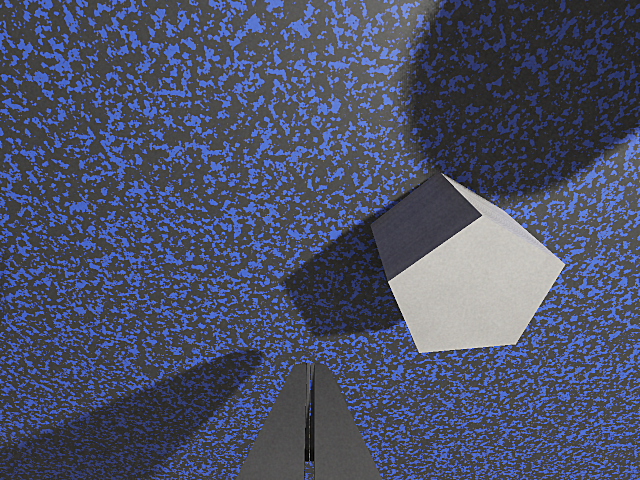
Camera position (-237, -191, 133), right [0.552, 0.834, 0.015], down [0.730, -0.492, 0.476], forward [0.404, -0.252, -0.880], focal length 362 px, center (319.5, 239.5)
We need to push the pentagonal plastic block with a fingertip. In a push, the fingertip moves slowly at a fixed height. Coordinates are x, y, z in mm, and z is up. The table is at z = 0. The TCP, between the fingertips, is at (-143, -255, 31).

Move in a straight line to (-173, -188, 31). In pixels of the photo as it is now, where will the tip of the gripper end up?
(432, 229)

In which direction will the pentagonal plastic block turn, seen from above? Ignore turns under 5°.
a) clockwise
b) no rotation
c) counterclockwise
a

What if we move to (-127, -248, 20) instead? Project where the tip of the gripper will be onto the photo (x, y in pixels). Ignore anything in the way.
(345, 364)
